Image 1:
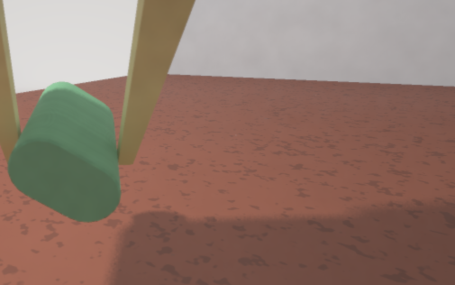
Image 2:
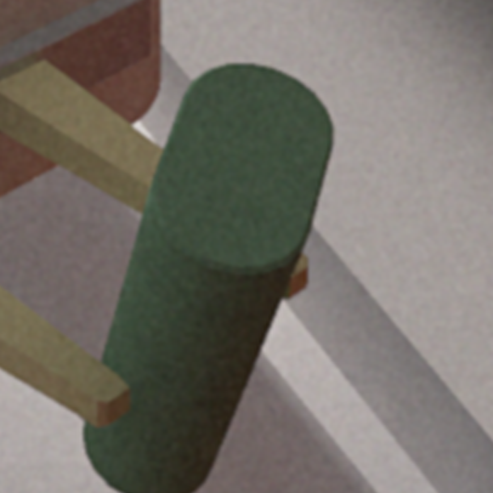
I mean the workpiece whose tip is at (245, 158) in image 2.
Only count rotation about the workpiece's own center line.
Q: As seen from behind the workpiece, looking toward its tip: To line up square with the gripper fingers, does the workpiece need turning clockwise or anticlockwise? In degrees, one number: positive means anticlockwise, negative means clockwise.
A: 31

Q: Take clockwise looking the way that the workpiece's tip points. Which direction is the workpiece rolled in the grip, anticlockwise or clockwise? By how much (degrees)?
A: 31 degrees clockwise

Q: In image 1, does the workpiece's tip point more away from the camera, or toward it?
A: away
